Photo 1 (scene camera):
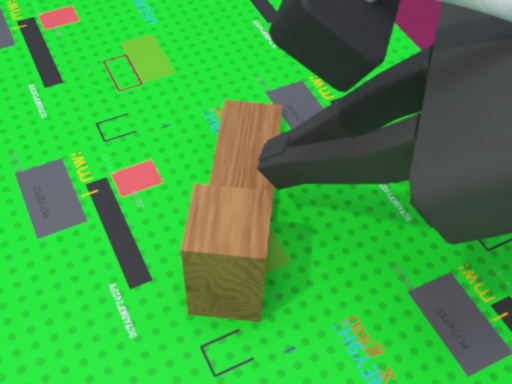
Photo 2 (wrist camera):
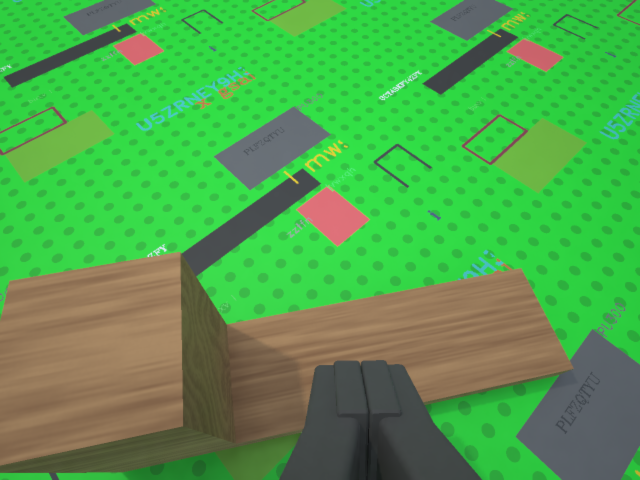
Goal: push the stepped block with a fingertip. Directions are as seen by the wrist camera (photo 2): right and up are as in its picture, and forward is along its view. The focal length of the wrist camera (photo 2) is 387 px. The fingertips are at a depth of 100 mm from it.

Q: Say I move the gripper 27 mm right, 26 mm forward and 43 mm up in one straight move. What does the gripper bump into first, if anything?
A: Nothing

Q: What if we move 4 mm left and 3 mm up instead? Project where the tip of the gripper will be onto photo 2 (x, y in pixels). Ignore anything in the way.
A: (344, 386)

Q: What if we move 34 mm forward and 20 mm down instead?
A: (349, 414)
